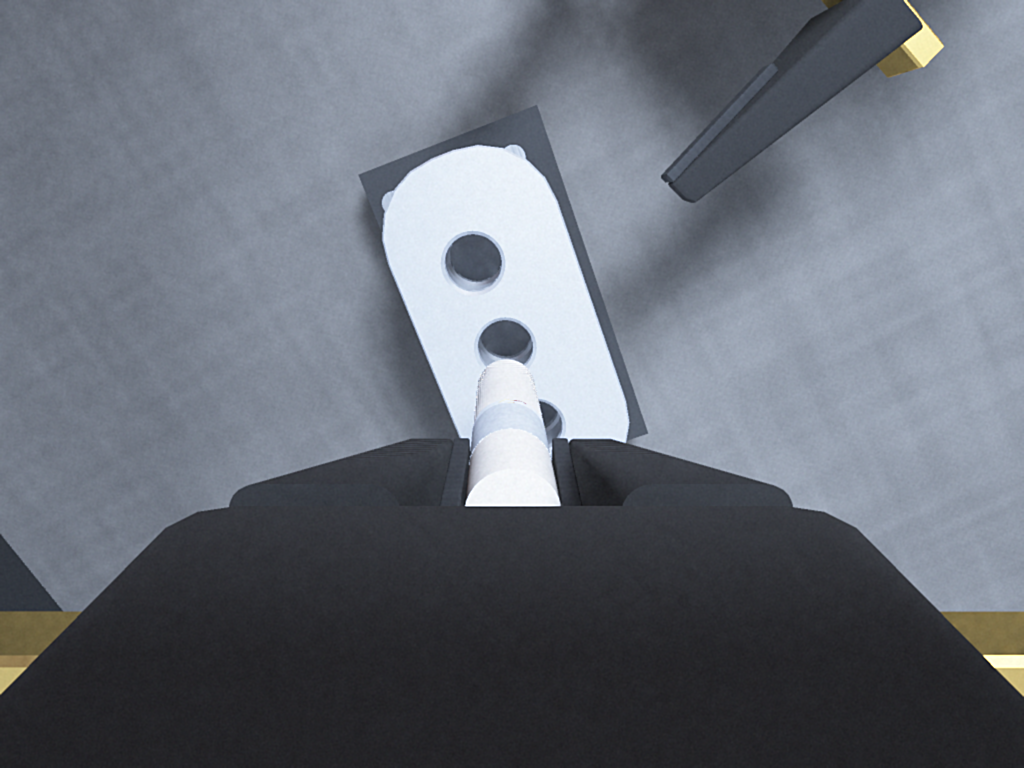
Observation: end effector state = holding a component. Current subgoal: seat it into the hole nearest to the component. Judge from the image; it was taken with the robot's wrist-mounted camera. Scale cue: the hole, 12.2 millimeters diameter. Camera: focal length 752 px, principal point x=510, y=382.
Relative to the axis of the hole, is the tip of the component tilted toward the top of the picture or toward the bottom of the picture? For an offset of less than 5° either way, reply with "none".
none
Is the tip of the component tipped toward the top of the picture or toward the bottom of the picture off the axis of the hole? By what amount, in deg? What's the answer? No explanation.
Down, 2°
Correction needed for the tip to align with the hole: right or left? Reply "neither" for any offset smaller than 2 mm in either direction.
neither
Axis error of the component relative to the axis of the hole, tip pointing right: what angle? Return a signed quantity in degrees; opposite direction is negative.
-1
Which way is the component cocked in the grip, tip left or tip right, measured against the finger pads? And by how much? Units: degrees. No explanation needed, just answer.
Left, 1°
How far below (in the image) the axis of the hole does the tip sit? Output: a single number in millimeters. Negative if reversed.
0.5
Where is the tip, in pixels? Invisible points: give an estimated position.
x=506, y=386
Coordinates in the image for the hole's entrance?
x=505, y=348
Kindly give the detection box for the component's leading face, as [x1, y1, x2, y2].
[480, 361, 531, 411]
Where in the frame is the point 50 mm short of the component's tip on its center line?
x=511, y=489
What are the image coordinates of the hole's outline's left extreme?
x=477, y=348
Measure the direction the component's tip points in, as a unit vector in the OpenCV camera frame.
[-0.02, -0.24, 0.97]
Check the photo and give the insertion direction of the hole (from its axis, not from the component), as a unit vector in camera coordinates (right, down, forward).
[0.00, -0.27, 0.96]
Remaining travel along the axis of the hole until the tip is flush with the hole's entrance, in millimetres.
Unclear from nearly end-on: roughly 15 to 33 mm. A side view would help.
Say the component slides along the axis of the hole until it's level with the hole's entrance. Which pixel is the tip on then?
x=506, y=350
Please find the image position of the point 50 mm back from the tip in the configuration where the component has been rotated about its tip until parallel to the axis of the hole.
x=503, y=504
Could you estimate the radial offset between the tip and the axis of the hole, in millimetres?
0.6 mm
